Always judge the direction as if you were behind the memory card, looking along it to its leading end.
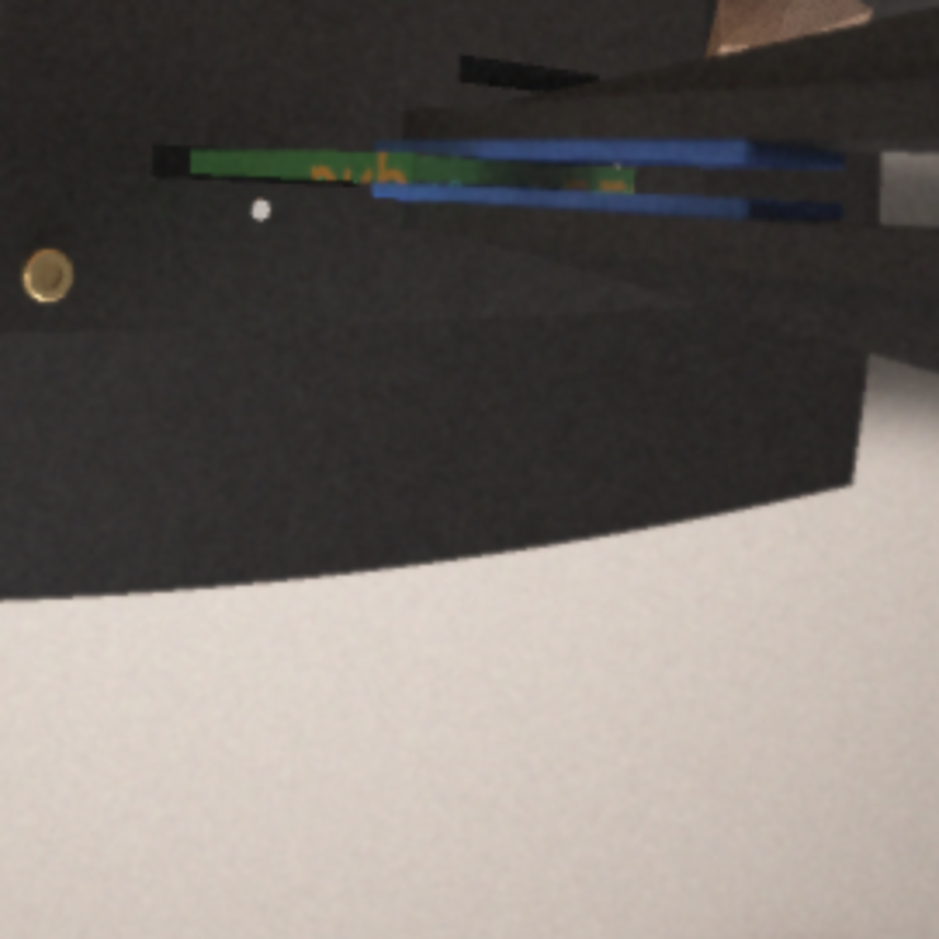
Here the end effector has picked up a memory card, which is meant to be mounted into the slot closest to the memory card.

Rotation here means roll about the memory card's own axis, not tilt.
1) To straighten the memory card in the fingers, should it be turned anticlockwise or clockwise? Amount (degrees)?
0°
